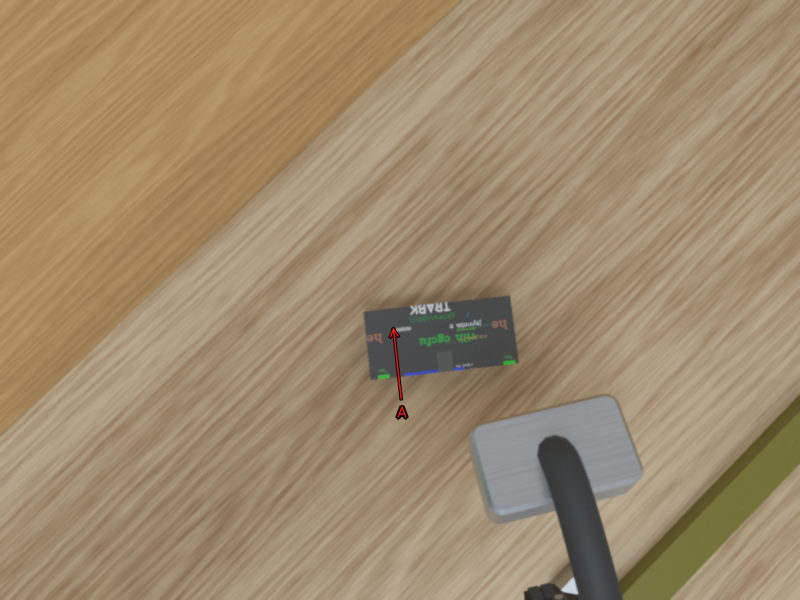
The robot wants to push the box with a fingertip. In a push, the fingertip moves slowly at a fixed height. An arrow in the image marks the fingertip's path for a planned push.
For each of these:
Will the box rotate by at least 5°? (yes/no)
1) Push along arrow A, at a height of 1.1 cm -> yes
